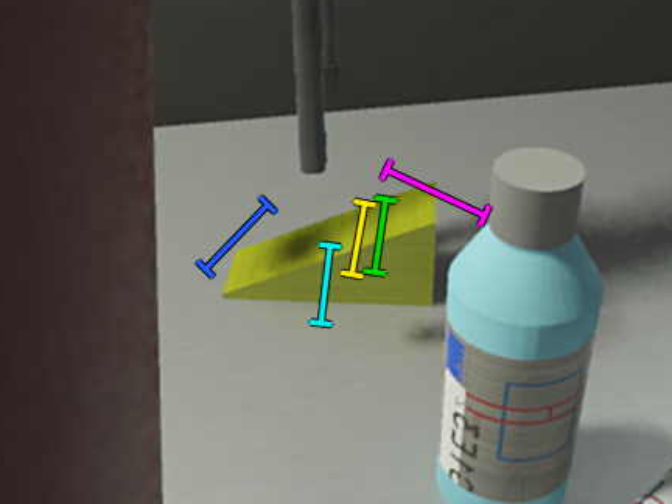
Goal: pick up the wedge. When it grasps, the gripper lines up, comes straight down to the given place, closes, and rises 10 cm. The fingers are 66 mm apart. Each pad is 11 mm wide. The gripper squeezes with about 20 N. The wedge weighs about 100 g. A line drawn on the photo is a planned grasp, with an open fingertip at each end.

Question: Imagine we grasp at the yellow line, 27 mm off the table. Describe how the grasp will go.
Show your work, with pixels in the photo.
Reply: Open fingertips: (351, 274) and (364, 203)
Way in: clear.
The fingers overlap it by 8 mm from their tips.
Width at the pads: 39 mm
Once gripped, the pads press on it head-on.
Weight: about 100 g
Center of mass: (359, 254), 1 mm horizontally from the middle of where it's gripped
The pads can hold that.
Answer: It's held firmly, and lifts cleanly.
